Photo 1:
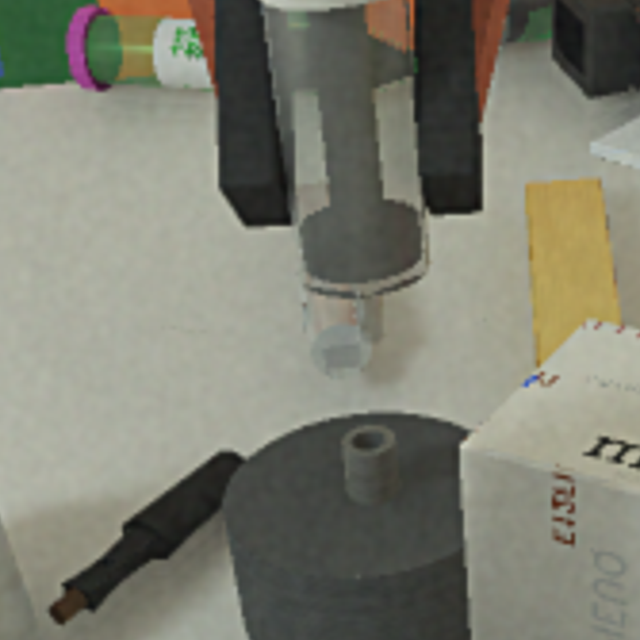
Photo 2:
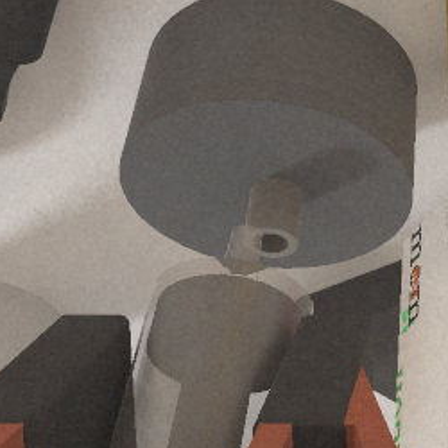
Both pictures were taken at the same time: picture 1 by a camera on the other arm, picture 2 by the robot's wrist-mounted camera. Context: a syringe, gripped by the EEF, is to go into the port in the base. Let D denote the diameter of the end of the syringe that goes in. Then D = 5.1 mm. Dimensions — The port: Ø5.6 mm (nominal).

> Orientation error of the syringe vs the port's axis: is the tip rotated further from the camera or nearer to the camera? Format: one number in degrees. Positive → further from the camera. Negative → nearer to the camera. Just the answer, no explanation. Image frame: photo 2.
4.0
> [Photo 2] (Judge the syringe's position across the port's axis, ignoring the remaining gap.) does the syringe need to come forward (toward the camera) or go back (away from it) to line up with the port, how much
back, 16.0 mm
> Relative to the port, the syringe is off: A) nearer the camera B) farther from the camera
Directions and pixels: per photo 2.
A
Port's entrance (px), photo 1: (368, 440)
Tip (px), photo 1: (371, 337)
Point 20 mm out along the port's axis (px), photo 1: (356, 326)
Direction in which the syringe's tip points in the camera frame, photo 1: [0.11, 0.77, 0.62]
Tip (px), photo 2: (247, 233)
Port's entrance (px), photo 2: (270, 243)
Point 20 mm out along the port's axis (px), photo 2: (253, 361)
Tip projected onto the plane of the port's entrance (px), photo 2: (255, 181)
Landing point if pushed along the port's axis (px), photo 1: (376, 385)
